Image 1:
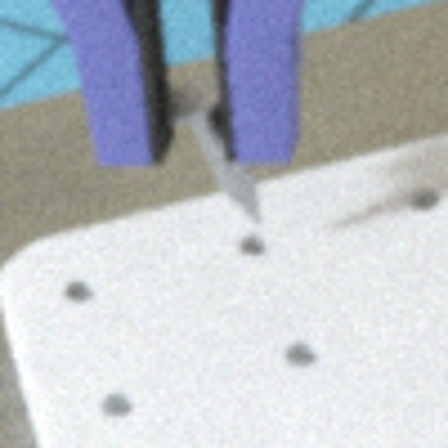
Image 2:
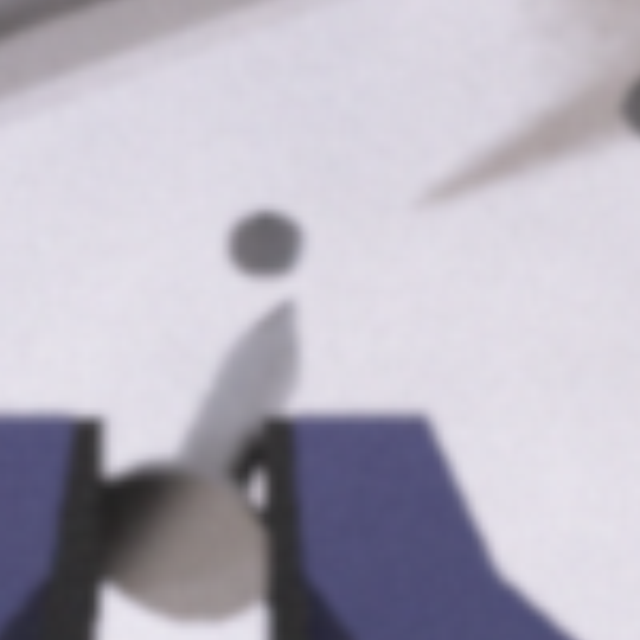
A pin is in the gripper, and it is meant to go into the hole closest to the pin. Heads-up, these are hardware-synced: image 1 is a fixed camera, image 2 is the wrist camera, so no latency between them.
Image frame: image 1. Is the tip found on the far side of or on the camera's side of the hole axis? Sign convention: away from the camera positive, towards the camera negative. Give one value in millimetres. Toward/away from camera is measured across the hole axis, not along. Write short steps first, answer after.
Image 1: tip at (260,224), hole at (254,244)
Image 2: tip at (292,301), hole at (266,246)
Let g be the gap along the axis, d the offset away from image 1's camera, and s the offset to the right in image 1
s ≈ 1.3 mm
In image 1 it looks 3.0 mm out along the axis: 0.79 g + 0.61 d = 3.0
In image 2 it looks 3.8 mm out along the axis: 0.54 g - 0.83 d - 0.16 s = 3.8
Solving: g = 5.0 mm, d = -1.6 mm
Answer: -1.6
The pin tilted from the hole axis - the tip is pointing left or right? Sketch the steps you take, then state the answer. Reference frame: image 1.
Tip at (260,224)
20 mm back along its center line: (209,127)
If it were straight, that would be at (244,121)
The difference has a component of 35.3 px left
At about 6.54 px/mm, that's 35.3 / 6.54 = 5.4 mm
Its back end leans asin(5.4 / 20) = 16° that way, so its tip points right
Answer: right
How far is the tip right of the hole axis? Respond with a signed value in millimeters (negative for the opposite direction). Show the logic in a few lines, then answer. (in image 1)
Tip at (260,224), hole at (254,244)
Gap along the axis ≈ 5.0 mm
Pushed straight in, it lands at (263,249)
Its miss has a component of 8.3 px right
Scale that way ≈ 6.3 px/mm
Offset = 8.3 / 6.3 = 1.3 mm
Answer: 1.3
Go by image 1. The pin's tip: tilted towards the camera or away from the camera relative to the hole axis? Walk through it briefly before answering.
If it were straight, the pin would be seen about 53° from end-on
It's seen about 57° from end-on
Its back end leans 57 - 53 = 4° away from the camera, so its tip points towards the camera
Answer: towards
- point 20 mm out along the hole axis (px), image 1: (239,143)
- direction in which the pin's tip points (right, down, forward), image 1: [0.37, 0.79, 0.50]
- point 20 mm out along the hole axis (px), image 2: (272,422)
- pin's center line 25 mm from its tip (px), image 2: (183,535)
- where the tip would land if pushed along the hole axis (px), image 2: (290,261)
